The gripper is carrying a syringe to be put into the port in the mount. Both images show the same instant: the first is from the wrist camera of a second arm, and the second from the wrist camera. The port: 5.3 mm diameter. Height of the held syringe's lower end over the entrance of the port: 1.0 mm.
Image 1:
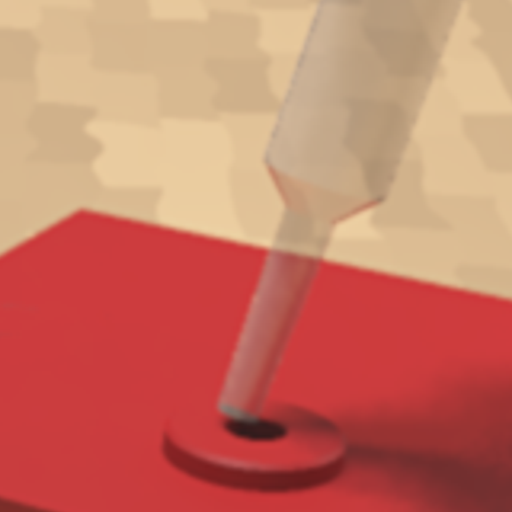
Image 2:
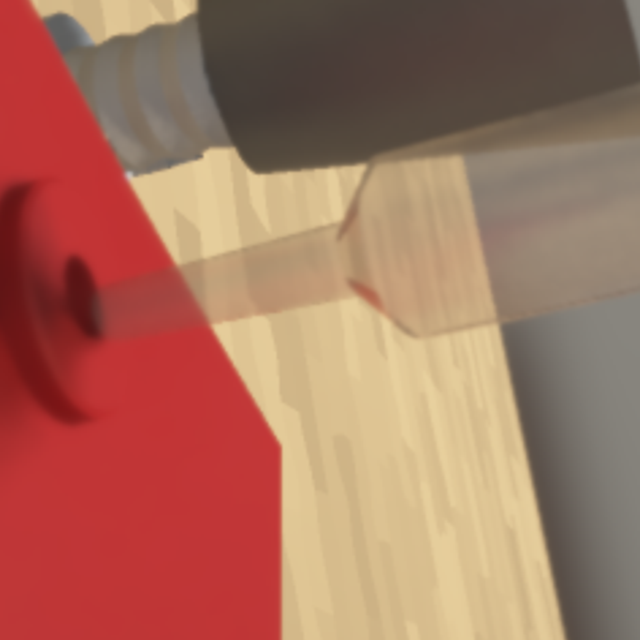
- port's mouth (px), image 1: [255, 429]
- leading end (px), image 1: [237, 412]
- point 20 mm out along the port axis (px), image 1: [286, 197]
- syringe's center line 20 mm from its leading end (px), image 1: [322, 184]
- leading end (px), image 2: [110, 313]
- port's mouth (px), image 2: [83, 296]
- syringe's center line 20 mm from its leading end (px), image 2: [396, 248]
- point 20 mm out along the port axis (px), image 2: [394, 217]
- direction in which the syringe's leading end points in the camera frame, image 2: [-0.89, 0.26, 0.37]
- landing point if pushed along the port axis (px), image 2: [95, 316]
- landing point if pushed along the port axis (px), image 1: [235, 424]
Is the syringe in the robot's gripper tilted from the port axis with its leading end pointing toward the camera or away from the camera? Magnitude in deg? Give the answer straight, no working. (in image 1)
8 degrees toward
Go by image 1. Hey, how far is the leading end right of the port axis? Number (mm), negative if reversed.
-1.7
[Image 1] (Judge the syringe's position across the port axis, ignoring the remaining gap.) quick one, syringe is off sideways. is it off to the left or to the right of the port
to the left
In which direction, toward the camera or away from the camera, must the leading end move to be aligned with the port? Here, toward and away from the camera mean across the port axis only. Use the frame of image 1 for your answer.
toward
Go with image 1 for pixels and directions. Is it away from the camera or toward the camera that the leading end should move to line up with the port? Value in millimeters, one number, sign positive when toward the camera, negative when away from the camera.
0.7
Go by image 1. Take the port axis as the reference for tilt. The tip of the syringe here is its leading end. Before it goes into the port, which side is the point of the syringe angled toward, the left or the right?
It's angled toward the left.
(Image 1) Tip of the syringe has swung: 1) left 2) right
1
